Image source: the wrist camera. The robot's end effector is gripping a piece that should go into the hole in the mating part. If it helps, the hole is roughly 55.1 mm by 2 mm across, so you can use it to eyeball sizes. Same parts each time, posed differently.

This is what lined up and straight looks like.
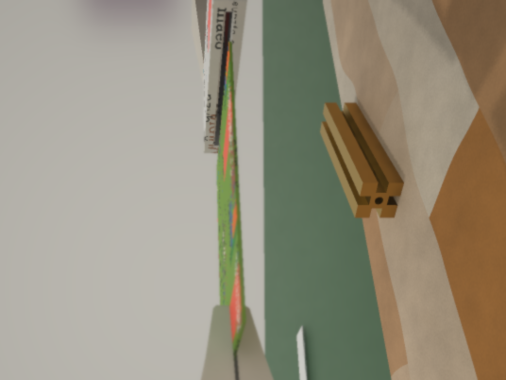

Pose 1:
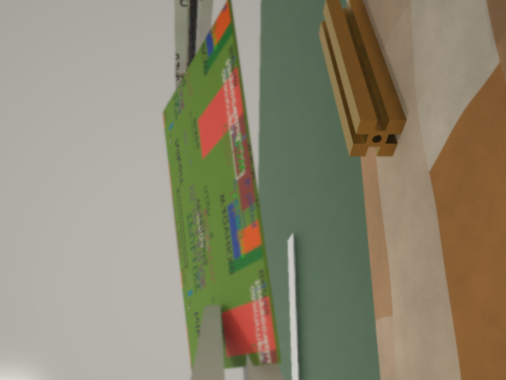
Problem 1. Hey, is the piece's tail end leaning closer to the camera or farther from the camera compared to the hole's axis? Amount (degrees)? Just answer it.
4 deg farther
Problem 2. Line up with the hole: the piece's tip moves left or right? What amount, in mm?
0.4 mm right
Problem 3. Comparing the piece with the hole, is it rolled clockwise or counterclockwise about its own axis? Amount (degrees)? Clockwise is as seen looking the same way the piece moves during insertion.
18 deg clockwise
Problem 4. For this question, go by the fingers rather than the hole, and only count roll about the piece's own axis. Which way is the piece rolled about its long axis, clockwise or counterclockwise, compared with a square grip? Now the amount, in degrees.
19 deg clockwise
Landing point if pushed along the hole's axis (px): (190, 57)
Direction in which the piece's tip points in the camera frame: [-0.11, -0.98, 0.16]

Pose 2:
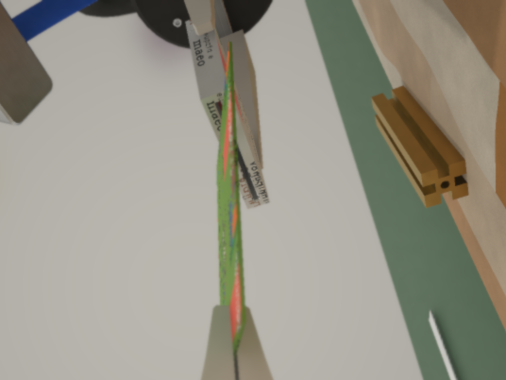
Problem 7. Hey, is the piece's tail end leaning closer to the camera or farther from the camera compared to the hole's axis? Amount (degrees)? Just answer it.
1 deg farther
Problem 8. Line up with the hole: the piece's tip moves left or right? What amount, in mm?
2.2 mm right
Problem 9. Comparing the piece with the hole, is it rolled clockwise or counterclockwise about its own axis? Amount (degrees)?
21 deg clockwise
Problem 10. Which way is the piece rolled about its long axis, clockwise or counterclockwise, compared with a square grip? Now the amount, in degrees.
0 deg
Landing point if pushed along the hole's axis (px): (221, 107)
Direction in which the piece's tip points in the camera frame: [0.00, -0.89, 0.46]

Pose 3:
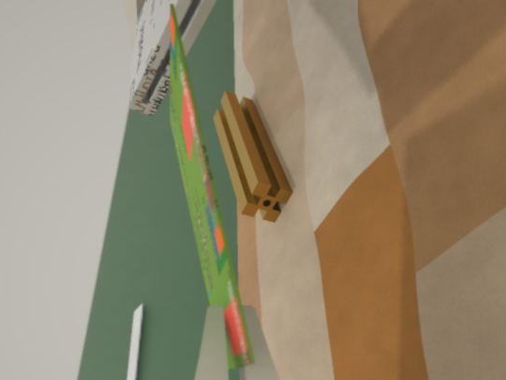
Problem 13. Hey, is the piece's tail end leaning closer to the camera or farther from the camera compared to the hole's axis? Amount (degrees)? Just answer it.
13 deg farther
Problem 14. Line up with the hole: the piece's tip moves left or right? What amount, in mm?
0.6 mm right
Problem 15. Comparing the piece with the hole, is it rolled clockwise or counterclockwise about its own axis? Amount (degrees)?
23 deg counterclockwise
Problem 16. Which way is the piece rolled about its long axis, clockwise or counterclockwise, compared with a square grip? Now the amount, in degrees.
1 deg clockwise
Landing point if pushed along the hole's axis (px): (173, 37)
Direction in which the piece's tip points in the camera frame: [-0.20, -0.96, 0.17]

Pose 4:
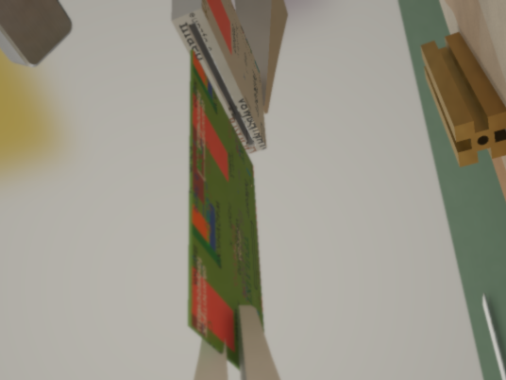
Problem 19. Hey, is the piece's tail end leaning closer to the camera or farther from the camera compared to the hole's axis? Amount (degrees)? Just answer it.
0 deg
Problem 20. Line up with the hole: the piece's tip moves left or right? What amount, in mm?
0.1 mm right
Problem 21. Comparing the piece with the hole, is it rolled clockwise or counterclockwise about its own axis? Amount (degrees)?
0 deg
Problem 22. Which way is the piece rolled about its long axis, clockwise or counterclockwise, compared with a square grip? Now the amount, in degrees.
26 deg counterclockwise
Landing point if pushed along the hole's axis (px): (224, 92)
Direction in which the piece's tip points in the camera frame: [0.00, -0.88, 0.47]
